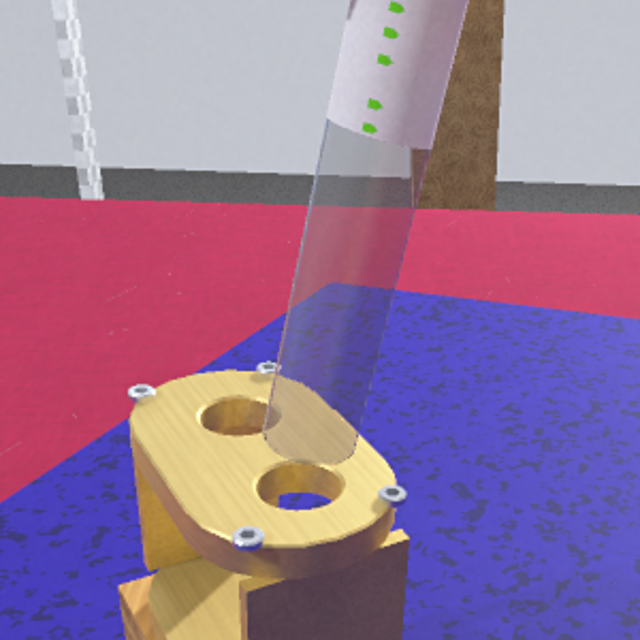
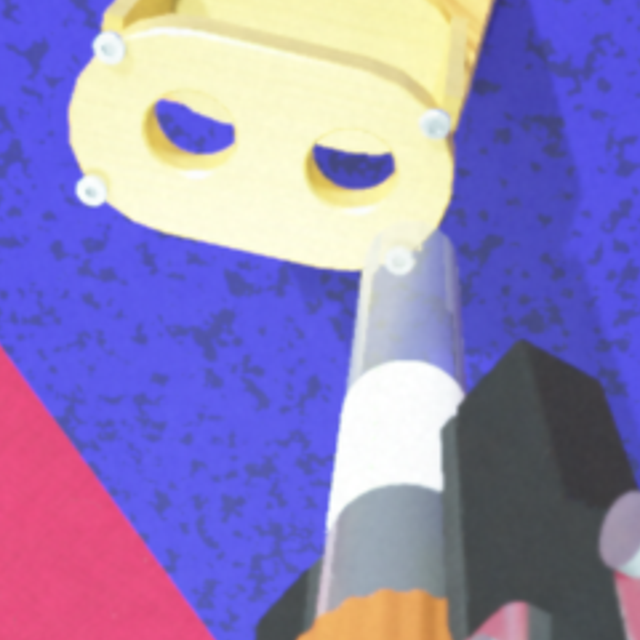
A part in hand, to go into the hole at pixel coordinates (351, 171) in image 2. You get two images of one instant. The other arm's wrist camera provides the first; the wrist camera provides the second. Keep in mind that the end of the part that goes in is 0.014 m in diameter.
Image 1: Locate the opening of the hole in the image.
x=299, y=483
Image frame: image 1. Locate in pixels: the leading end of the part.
x=308, y=445
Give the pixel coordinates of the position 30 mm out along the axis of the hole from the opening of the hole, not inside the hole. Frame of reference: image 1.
x=299, y=326
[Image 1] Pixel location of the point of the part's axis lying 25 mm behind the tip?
x=343, y=293
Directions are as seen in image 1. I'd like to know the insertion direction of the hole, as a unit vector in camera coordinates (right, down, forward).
[-0.13, 0.85, 0.51]
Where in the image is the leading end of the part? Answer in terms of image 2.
x=411, y=262
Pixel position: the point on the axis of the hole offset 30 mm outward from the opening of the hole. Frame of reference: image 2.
x=326, y=274
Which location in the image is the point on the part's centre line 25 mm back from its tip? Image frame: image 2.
x=408, y=332
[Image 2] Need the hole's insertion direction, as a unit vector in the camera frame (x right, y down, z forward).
[0.04, -0.44, 0.90]
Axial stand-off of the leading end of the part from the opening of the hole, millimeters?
15.8 mm
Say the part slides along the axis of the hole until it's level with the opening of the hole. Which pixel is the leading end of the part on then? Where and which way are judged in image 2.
x=417, y=210
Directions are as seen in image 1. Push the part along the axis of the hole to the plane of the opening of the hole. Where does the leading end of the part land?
x=307, y=527
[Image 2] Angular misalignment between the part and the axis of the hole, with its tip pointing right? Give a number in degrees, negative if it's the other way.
-1
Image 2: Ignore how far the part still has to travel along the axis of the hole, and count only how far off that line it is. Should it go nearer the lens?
Yes
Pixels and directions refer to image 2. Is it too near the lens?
No
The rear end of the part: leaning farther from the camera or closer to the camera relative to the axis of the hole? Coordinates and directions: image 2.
Closer
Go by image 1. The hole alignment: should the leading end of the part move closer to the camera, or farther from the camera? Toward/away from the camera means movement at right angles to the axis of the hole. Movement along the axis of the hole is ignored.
Farther
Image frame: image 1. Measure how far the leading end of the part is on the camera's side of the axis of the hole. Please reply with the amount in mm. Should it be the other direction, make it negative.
12.6
